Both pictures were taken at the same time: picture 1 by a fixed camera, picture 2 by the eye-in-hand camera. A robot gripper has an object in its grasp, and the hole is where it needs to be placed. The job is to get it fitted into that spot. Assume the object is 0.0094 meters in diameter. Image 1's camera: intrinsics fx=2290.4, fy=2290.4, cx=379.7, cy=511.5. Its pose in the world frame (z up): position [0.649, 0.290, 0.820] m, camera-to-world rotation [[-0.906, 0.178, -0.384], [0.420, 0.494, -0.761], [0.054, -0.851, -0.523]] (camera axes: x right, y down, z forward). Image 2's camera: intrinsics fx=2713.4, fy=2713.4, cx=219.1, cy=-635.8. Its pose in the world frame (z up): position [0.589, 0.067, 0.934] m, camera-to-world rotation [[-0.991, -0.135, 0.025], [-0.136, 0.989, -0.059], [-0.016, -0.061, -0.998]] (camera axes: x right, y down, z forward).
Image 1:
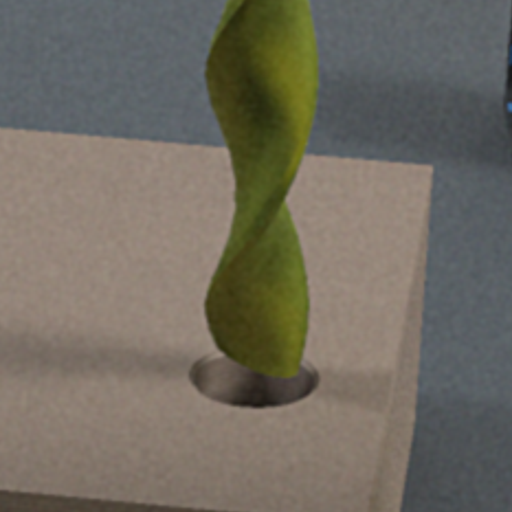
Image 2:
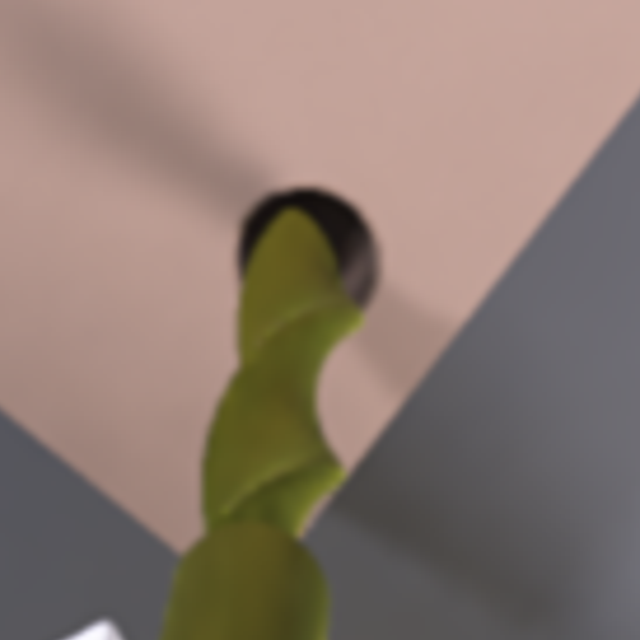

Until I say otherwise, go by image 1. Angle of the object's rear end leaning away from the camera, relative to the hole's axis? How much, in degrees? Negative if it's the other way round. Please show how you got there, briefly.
If it were straight, the object would be seen about 62° from end-on
It's seen about 53° from end-on
Its rear end leans 62 - 53 = 9° nearer to the camera, so its leading end points further from the camera
=> -9
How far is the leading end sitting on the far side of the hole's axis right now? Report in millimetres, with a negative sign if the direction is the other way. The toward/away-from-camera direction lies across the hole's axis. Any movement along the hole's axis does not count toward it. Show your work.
Image 1: leading end at (255, 354), hole at (254, 376)
Image 2: leading end at (308, 266), hole at (306, 260)
Let g be the gap along the axis, d the offset away from image 1's camera, and s the offset to the right in image 1
s ≈ 0.1 mm
In image 1 it looks 2.0 mm out along the axis: 0.88 g + 0.47 d = 2.0
In image 2 it looks 0.5 mm out along the axis: 0.25 g - 0.8 d + 0.54 s = 0.5
Solving: g = 2.2 mm, d = 0.1 mm
=> 0.1
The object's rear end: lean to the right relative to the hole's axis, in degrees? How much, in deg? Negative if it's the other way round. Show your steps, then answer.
Leading end at (255, 354)
30 mm back along its center line: (262, 59)
If it were straight, that would be at (265, 34)
The difference has a component of 2.1 px to the left
At about 12.18 px/mm, that's 2.1 / 12.18 = 0.2 mm
Its rear end leans asin(0.2 / 30) = 0° that way
=> 0
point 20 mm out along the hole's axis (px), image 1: (260, 171)
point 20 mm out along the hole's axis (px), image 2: (311, 337)
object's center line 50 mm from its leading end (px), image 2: (247, 614)
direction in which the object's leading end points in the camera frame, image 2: [0.10, -0.07, 0.99]
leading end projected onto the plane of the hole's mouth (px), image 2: (308, 259)
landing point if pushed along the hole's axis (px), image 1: (255, 375)
